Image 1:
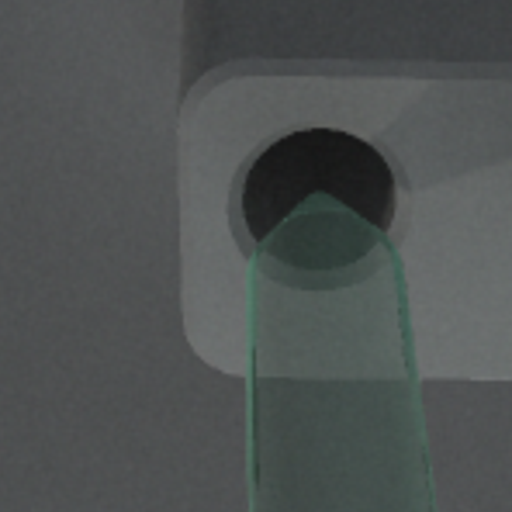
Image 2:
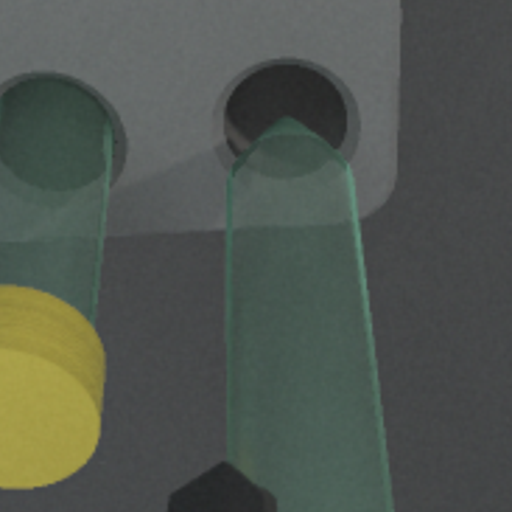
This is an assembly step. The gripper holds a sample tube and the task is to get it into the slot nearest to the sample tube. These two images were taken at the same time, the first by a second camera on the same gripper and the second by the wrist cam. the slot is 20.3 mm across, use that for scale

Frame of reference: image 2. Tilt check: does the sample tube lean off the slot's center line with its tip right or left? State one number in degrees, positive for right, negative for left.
0
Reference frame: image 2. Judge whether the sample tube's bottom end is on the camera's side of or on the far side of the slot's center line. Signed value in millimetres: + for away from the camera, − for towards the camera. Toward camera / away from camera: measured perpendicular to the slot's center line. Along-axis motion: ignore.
0.1
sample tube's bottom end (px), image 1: (319, 209)
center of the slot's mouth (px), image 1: (320, 209)
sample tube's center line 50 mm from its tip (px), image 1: (337, 447)
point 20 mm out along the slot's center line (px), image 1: (326, 295)
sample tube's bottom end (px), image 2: (286, 131)
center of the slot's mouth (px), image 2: (285, 129)
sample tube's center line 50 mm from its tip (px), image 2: (298, 324)
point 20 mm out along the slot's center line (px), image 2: (290, 199)
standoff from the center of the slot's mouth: 0.2 mm
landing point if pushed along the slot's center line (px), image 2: (286, 130)
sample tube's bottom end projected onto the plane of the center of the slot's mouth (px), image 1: (319, 209)
